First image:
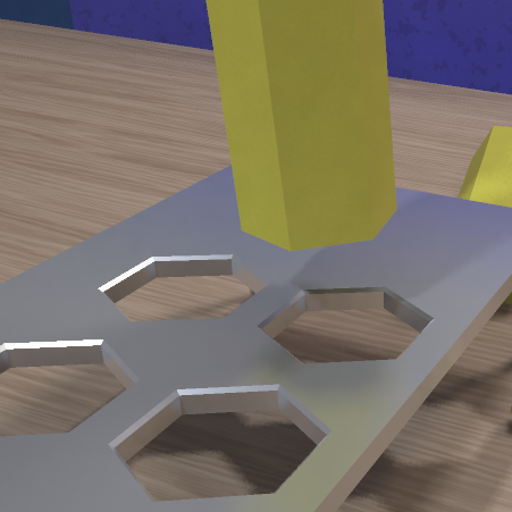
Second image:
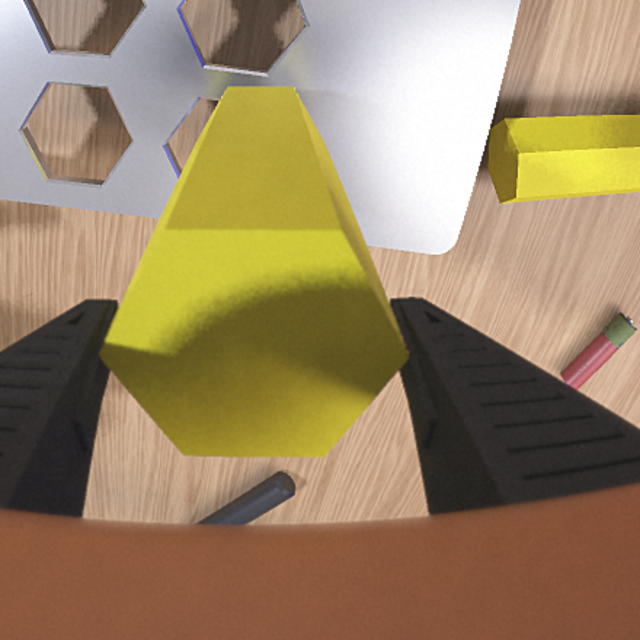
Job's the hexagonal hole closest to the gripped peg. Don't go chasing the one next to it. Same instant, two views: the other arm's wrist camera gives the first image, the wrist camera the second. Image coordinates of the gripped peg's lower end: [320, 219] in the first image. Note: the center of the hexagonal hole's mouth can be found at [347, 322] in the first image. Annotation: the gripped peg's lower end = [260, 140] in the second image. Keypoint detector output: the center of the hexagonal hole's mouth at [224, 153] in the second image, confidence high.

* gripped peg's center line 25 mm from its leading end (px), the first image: [309, 117]
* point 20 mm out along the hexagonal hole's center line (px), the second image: [221, 173]
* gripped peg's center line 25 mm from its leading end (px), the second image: [259, 163]
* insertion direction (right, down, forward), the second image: [-0.01, -0.47, 0.88]
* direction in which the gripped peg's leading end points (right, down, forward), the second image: [0.01, -0.41, 0.91]
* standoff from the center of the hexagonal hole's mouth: 20.3 mm
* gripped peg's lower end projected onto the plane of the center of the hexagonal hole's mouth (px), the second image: [260, 123]
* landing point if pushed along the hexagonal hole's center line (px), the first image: [324, 295]
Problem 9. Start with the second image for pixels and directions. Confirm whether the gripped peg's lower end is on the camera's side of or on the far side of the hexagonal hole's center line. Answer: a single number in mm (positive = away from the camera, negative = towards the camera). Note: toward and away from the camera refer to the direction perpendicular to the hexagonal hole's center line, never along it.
-11.4
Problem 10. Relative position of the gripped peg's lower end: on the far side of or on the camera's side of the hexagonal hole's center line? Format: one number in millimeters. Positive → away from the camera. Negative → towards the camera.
-11.4
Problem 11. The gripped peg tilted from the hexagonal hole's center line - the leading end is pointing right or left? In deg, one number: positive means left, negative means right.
-1.0
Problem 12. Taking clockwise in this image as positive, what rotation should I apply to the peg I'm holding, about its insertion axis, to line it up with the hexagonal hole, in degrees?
+8.2°
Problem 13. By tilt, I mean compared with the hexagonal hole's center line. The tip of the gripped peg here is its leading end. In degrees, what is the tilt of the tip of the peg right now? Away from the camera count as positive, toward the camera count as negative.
+3.5°
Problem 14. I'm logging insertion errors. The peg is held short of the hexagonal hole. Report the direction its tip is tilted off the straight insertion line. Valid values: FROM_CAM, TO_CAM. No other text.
FROM_CAM
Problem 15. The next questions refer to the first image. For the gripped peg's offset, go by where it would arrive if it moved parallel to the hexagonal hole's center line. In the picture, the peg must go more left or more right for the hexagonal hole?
More right
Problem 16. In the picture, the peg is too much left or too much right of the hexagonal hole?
Too much left
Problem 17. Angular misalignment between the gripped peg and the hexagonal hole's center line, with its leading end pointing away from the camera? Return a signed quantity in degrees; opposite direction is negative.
-0.7
